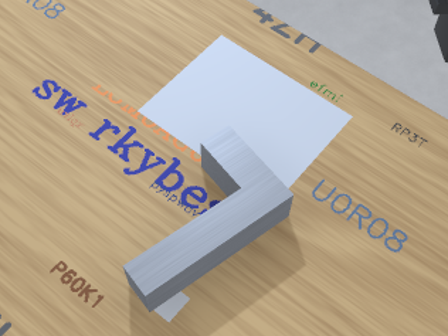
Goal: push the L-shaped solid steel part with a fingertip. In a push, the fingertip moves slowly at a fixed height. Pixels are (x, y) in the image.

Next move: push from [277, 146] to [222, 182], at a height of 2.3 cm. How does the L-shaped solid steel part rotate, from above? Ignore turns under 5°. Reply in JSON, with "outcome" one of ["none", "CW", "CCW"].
{"outcome": "CCW"}
